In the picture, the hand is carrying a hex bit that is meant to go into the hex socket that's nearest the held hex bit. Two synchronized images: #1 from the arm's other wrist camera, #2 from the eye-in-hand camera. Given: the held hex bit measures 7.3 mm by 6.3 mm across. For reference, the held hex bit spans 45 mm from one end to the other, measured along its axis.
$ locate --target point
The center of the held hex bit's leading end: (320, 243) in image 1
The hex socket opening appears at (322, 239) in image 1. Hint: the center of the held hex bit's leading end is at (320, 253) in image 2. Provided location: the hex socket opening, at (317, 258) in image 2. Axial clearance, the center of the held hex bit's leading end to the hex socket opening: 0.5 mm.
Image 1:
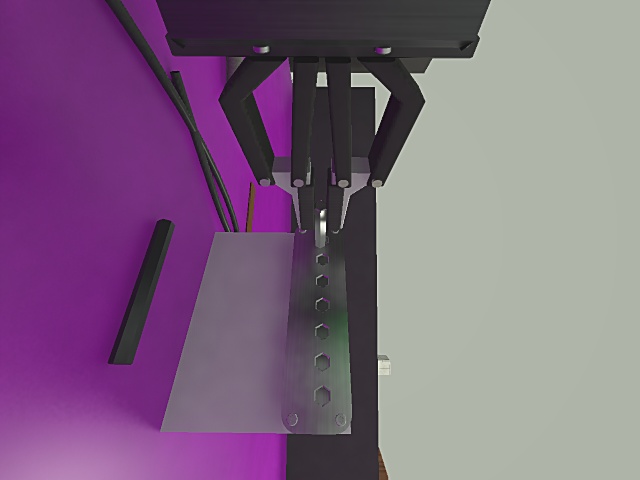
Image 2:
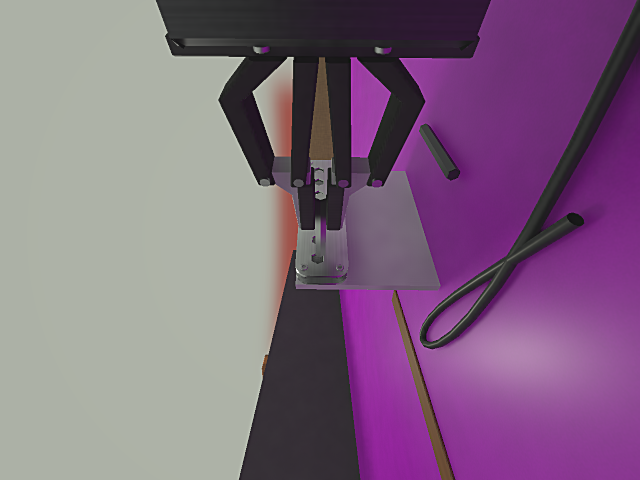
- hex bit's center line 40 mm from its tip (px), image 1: (320, 210)
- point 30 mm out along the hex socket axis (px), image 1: (323, 211)
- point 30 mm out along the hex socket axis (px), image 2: (317, 227)
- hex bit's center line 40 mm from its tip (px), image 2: (320, 203)
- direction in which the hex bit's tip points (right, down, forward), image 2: [0.00, 0.72, 0.69]
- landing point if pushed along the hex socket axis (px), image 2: (320, 253)
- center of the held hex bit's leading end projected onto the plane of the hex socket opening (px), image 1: (320, 244)
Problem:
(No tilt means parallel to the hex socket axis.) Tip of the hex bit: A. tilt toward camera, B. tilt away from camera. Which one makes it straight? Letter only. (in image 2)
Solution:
B
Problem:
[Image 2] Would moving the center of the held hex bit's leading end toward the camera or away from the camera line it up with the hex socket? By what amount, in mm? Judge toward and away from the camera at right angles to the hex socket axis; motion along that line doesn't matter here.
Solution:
toward, 3.5 mm
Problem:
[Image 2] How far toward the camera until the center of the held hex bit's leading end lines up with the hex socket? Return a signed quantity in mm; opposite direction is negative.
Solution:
3.5
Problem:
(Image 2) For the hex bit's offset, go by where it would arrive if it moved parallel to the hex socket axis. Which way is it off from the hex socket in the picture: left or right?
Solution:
Right
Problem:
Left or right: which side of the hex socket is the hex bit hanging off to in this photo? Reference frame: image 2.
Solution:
right
